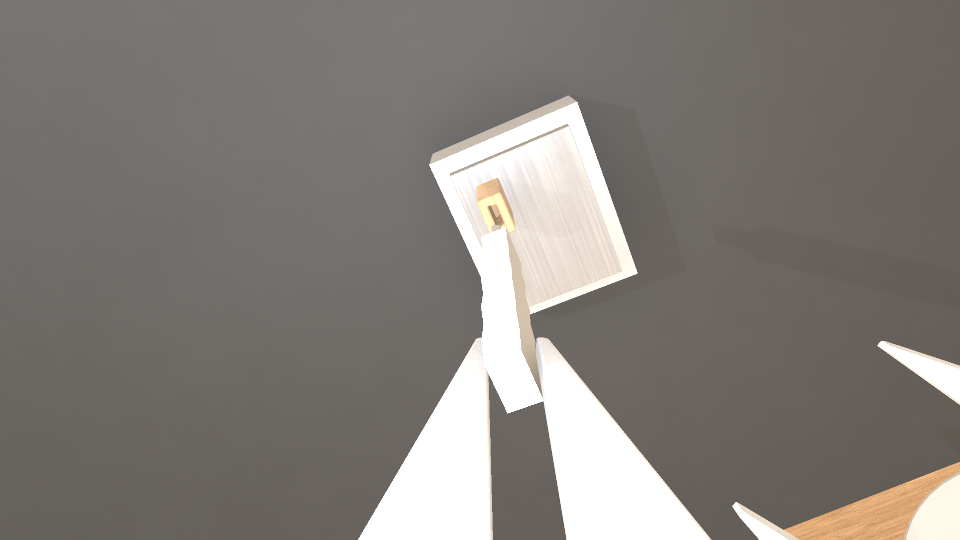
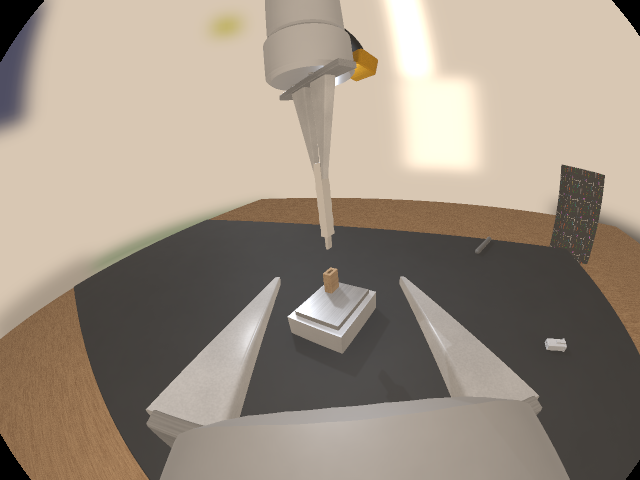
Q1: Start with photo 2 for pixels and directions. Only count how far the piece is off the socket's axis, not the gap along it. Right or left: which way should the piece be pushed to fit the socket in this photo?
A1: It should be pushed to the left.
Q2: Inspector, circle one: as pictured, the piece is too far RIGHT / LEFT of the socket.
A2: Right
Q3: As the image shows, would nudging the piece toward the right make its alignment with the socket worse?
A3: Yes
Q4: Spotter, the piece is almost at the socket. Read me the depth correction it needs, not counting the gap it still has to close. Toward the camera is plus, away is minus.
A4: +1 mm
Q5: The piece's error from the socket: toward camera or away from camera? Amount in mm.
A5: Away from camera, 1 mm.
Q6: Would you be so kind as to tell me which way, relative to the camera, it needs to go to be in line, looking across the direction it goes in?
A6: Toward the camera
